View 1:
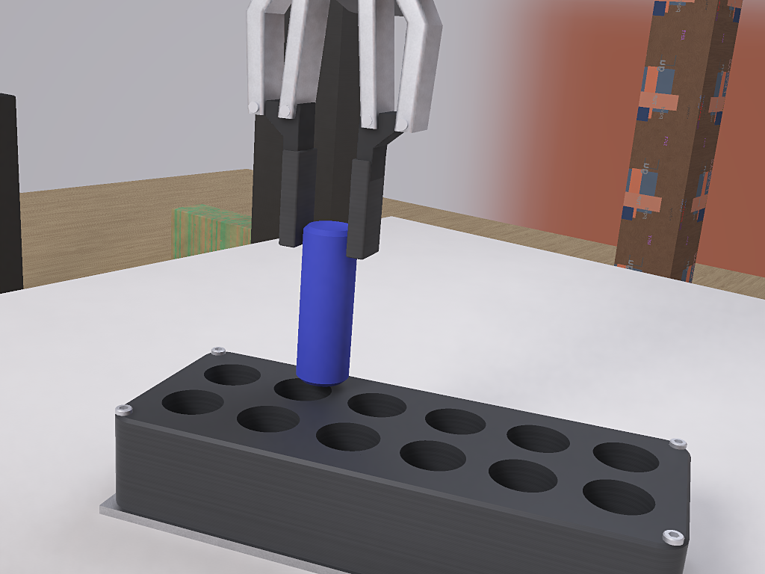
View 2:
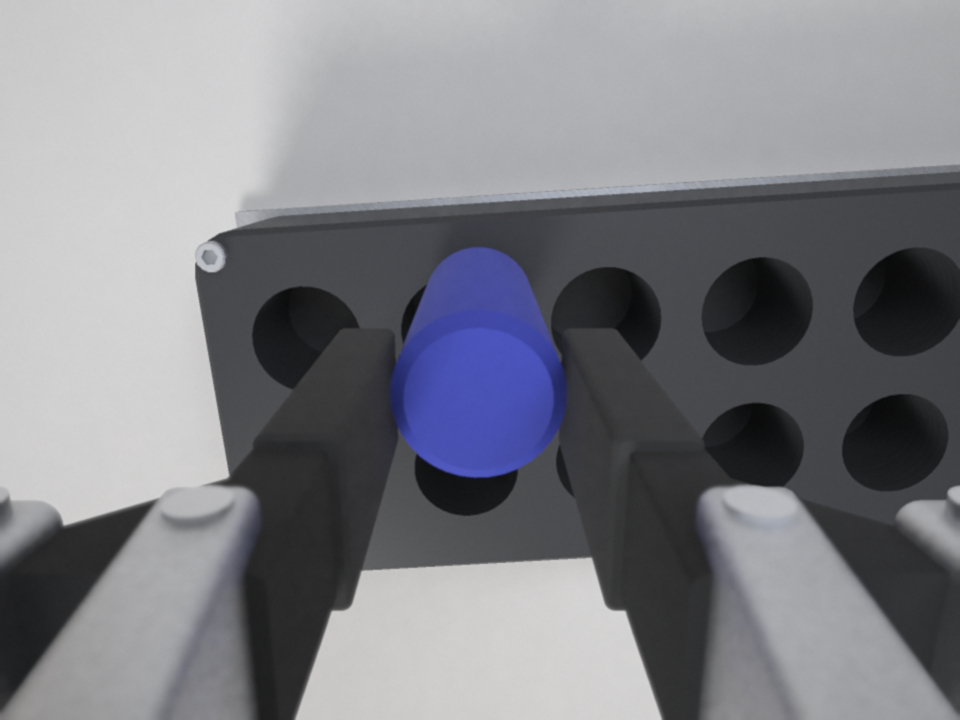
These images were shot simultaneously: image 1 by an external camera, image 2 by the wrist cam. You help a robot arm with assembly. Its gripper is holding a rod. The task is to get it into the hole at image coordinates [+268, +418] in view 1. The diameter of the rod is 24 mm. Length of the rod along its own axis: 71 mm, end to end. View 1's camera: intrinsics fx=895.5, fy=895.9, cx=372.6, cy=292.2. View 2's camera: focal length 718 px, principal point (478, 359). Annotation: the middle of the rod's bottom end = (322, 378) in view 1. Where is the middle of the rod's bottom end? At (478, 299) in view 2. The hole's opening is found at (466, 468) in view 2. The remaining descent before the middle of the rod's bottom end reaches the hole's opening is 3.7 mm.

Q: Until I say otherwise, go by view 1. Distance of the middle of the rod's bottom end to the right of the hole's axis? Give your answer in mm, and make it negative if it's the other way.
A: 22.3

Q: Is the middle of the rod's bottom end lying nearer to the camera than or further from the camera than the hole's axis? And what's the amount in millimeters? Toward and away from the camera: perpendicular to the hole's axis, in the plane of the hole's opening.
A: further, 37.7 mm
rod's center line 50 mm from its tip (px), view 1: (328, 272)
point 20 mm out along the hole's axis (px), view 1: (270, 373)
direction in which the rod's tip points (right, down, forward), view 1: [-0.07, 0.96, 0.28]
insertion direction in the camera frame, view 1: [-0.07, 0.96, 0.28]
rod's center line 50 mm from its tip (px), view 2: (478, 358)
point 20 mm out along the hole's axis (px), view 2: (464, 506)
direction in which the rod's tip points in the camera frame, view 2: [0.00, -0.27, 0.96]
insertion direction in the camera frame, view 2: [0.00, -0.27, 0.96]
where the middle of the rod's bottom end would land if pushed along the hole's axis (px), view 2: (478, 296)
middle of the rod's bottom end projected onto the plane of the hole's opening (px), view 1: (321, 385)
